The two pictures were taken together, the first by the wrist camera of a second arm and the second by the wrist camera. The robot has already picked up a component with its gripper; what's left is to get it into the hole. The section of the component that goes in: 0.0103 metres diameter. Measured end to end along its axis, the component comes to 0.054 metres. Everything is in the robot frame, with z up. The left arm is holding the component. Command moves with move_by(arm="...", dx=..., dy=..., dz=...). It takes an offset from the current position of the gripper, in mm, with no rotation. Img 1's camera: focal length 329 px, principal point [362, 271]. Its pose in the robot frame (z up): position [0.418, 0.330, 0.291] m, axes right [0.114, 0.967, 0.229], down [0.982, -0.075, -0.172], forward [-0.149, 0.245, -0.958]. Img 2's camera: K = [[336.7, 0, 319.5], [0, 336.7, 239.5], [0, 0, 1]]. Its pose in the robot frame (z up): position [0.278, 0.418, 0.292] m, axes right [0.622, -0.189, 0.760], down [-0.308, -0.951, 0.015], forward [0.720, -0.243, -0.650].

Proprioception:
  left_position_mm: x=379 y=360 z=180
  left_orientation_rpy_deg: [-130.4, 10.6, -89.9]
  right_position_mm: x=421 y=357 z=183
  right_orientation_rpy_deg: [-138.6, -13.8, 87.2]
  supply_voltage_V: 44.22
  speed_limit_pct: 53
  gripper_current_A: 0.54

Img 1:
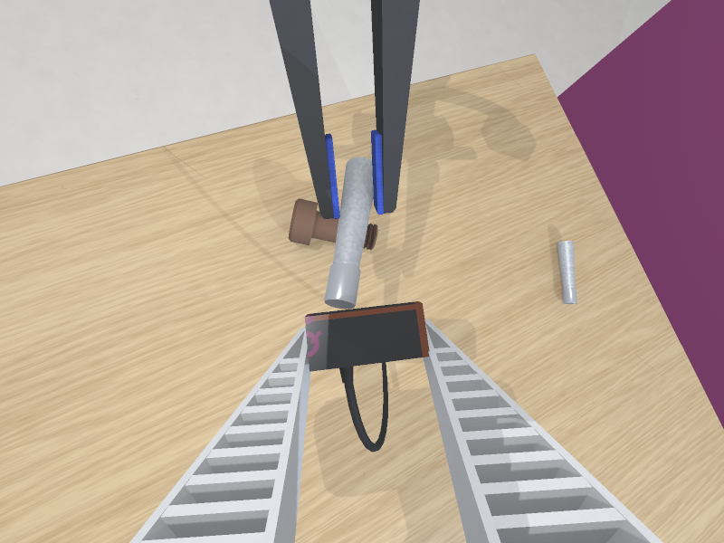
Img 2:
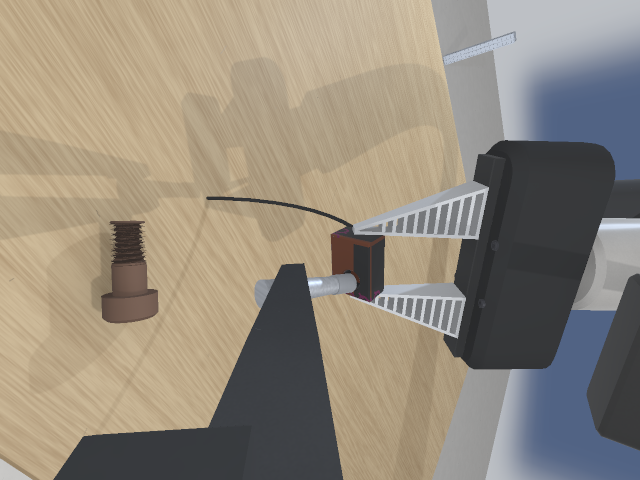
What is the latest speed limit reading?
53%
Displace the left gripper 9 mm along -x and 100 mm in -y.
move_by(arm="left", dx=-9, dy=-100, dz=0)
